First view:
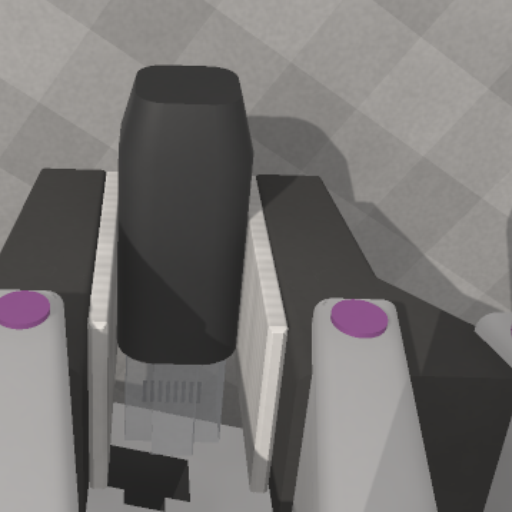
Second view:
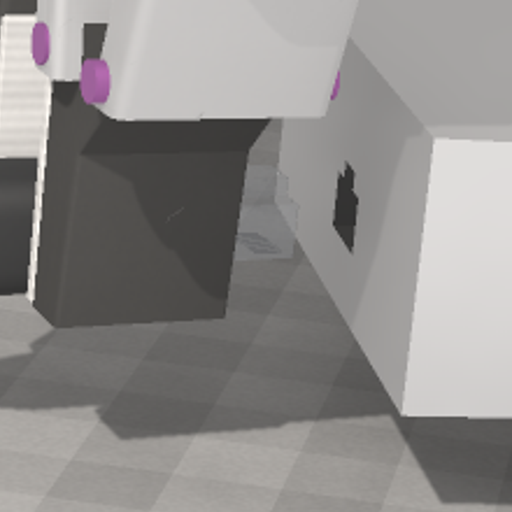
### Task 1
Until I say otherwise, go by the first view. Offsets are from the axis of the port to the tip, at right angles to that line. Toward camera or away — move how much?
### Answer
1.5 mm toward the camera.

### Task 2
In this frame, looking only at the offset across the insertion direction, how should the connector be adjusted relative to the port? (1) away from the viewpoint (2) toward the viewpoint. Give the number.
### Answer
2

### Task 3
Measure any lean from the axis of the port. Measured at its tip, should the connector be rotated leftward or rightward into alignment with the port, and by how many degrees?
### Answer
Leftward, 14°

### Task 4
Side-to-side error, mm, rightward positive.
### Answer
0.9 mm

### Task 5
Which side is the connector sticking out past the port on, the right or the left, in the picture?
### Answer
right

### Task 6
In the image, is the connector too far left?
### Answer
No
